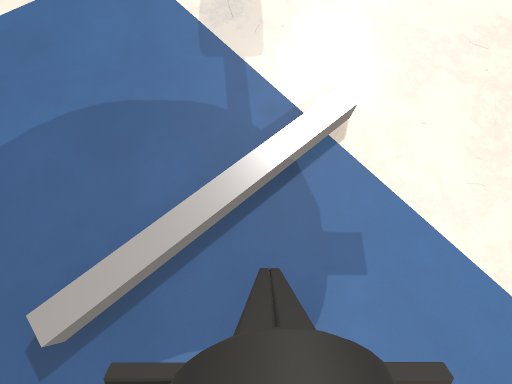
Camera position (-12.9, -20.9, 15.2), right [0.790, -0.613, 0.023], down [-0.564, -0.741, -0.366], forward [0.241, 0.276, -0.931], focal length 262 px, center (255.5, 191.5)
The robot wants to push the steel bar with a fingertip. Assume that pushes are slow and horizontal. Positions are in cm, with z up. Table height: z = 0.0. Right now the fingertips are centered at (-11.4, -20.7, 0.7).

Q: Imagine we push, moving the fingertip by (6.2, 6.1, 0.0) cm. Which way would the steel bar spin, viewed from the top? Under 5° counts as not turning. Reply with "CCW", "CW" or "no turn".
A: CCW

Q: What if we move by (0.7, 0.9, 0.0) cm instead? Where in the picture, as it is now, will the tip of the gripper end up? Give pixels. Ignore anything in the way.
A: (268, 253)

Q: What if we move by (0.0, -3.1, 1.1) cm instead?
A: (312, 327)

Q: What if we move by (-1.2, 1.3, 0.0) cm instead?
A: (236, 267)
